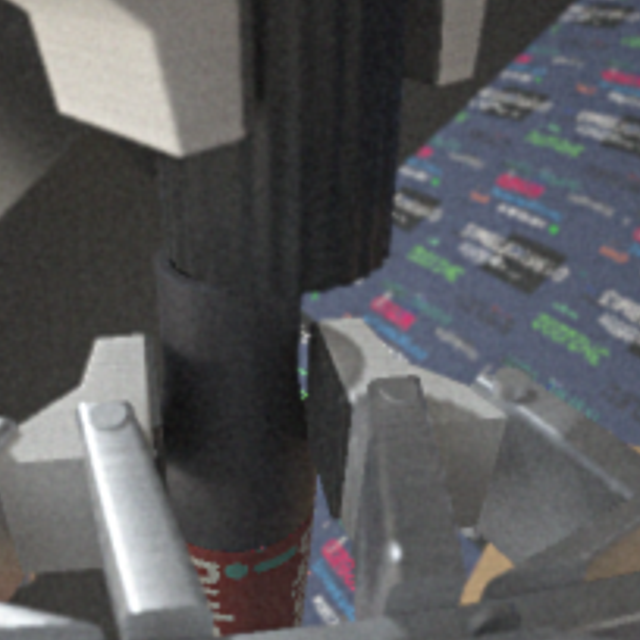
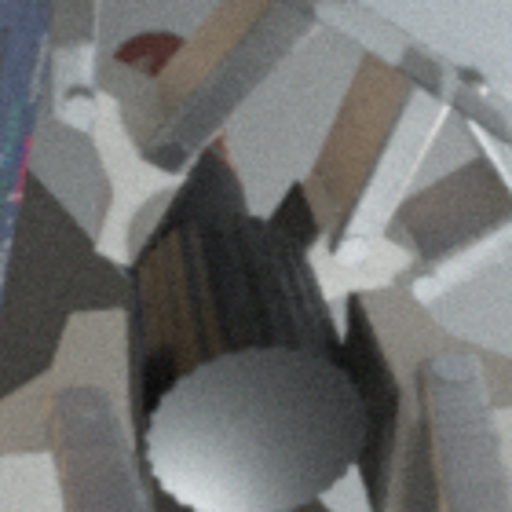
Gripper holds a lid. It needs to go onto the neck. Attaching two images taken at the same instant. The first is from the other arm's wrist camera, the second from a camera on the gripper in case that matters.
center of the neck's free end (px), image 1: (229, 254)
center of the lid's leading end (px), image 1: (277, 238)
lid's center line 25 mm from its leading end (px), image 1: (276, 20)
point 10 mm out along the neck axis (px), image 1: (227, 184)
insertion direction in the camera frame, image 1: [0.06, 0.78, 0.62]
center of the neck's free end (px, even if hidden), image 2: (197, 337)
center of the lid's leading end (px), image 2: (226, 293)
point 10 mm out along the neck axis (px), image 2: (203, 375)
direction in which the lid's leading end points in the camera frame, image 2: [-0.08, -0.62, 0.78]
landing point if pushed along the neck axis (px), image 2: (219, 263)
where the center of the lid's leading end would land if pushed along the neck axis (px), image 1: (276, 301)

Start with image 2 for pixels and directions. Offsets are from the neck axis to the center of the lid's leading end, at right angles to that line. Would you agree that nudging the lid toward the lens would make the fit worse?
Yes

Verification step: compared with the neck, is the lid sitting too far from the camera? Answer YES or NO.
NO

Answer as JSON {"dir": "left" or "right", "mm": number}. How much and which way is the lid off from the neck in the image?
{"dir": "right", "mm": 5.4}

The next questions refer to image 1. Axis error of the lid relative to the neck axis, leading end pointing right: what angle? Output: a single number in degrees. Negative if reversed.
0
